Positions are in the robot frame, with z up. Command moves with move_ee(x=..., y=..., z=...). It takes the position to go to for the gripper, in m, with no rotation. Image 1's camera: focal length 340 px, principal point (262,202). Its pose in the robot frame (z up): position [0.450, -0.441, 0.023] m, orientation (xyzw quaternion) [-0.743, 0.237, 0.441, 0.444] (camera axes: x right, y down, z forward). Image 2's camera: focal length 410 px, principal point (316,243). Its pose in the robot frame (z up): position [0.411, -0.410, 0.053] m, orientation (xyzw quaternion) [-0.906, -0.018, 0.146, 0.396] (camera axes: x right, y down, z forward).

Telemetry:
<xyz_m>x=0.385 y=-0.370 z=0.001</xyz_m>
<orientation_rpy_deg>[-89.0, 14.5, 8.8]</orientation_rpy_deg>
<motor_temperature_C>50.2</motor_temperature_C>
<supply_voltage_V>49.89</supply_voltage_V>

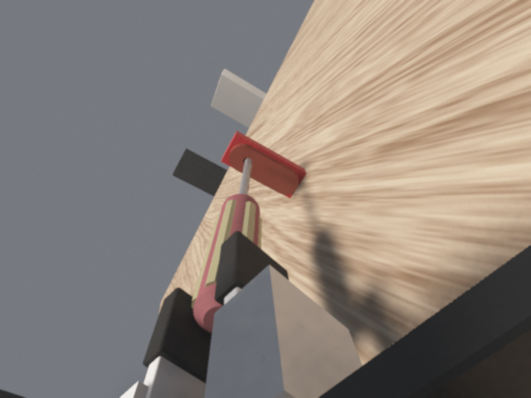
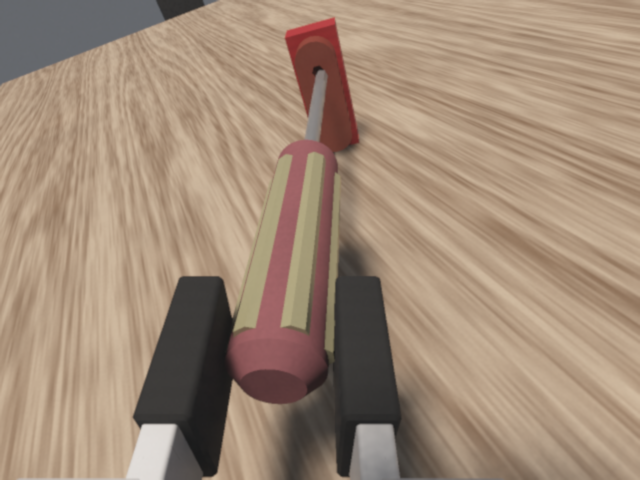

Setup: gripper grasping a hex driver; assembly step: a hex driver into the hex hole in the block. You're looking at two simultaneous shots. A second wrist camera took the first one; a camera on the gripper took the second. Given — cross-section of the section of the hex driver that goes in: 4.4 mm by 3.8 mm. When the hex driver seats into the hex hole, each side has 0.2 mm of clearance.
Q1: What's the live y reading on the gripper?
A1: -0.370 m

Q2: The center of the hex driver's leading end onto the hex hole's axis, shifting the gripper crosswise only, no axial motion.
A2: move_ee(x=0.383, y=-0.370, z=0.002)
